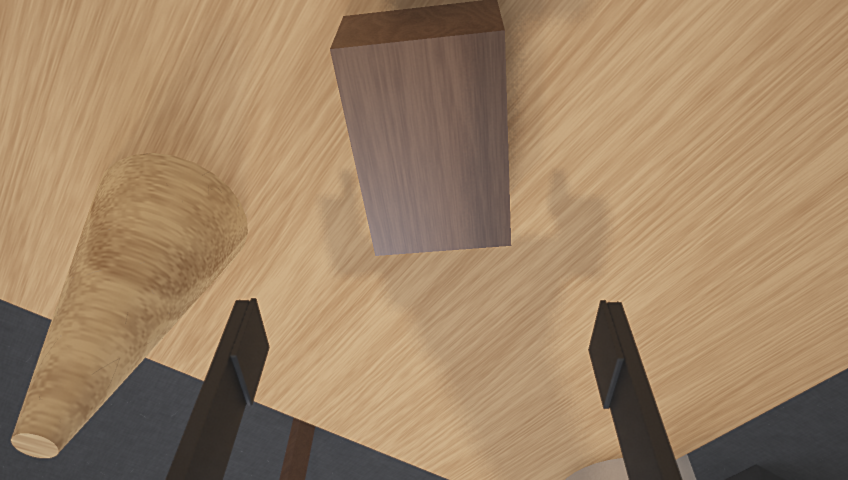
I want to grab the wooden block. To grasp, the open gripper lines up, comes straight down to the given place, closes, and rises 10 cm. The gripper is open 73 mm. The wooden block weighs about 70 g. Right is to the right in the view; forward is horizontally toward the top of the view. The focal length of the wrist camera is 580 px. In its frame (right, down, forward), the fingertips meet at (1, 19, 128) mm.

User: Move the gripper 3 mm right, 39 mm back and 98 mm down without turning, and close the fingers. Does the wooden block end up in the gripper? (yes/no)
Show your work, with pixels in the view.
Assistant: Open fingertips: (348, 209) and (532, 210)
Their height above the table: 7 mm
Way in: clear.
The fingers overlap it by 23 mm from their tips.
Width at the pads: 50 mm
Once gripped, the pads press on it head-on.
Weight: about 70 g
Center of mass: (431, 136), 37 mm horizontally from the middle of where it's gripped
The pads can hold that.
Answer: yes

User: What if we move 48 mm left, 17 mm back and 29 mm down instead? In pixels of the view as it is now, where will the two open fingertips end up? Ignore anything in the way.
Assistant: (128, 286) and (387, 287)

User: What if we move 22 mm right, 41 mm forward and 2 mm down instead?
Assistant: (349, 161) and (759, 160)
